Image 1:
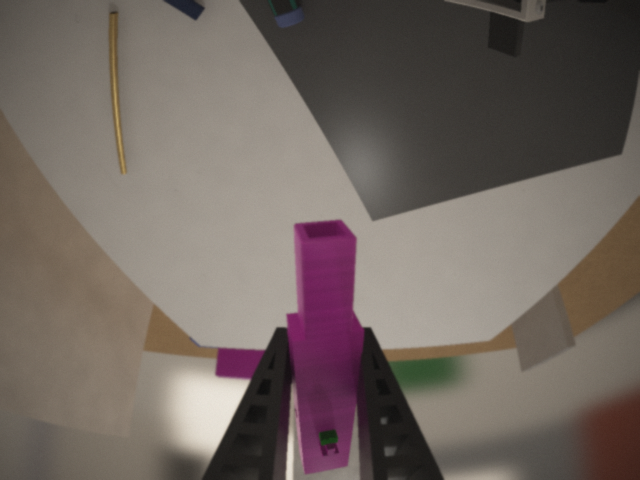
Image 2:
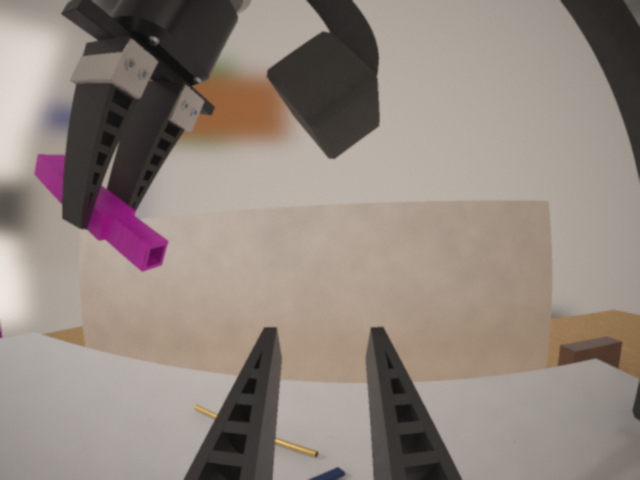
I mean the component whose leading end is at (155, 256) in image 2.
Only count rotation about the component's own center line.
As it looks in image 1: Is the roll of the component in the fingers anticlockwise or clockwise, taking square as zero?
anticlockwise

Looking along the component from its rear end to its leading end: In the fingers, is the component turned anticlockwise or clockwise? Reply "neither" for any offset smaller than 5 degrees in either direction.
clockwise

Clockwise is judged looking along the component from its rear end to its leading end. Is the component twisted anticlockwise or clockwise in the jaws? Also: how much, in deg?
13 degrees clockwise

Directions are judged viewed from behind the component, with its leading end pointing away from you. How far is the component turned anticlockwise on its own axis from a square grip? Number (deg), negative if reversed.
-13
